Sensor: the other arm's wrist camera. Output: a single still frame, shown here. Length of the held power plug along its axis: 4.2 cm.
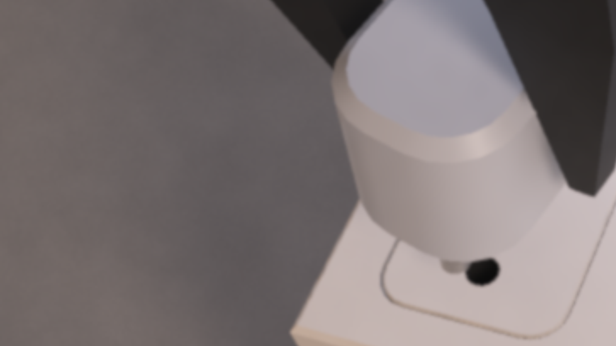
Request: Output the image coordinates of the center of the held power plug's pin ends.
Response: [493, 214]
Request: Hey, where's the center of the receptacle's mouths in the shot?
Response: [506, 217]
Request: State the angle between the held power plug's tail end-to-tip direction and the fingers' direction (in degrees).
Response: 12°
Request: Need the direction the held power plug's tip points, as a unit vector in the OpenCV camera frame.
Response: [0.06, 0.55, 0.84]
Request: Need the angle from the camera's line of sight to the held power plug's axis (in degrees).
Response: 33°
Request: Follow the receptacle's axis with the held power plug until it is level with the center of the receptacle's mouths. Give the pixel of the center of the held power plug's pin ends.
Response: [498, 229]
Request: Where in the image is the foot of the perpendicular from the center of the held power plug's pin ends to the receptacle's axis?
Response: [502, 202]
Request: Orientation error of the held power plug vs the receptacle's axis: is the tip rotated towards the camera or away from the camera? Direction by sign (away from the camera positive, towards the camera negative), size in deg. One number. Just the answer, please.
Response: 3
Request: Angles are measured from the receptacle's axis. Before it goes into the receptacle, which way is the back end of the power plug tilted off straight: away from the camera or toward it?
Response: The back end is tilted 3° toward the camera.
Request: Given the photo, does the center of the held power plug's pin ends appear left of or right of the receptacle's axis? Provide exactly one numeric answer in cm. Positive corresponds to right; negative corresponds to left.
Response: -0.17
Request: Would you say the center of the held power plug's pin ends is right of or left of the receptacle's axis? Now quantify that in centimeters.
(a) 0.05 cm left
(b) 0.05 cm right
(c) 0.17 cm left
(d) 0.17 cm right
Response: c
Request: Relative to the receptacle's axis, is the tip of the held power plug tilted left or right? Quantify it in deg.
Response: left, 6°
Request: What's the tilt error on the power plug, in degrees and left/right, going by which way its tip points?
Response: 6° left
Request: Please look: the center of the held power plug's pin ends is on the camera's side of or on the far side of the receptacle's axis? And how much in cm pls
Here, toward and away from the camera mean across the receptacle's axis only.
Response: camera's side, 0.16 cm
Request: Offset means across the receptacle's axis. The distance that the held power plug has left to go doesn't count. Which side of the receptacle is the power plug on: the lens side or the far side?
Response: the lens side
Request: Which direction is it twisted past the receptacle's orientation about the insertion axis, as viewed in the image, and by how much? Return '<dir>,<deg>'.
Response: clockwise,12
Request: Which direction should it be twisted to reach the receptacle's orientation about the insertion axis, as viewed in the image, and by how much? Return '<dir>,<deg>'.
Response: counterclockwise,12
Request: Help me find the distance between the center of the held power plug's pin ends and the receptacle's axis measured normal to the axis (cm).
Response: 0.23 cm
